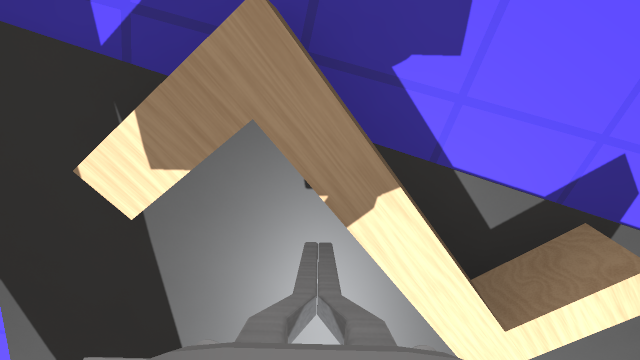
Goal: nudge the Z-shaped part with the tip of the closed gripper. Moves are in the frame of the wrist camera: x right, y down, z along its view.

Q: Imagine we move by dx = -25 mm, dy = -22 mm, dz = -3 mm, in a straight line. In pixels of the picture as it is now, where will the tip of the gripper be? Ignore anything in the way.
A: (245, 191)

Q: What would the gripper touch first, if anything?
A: Nothing
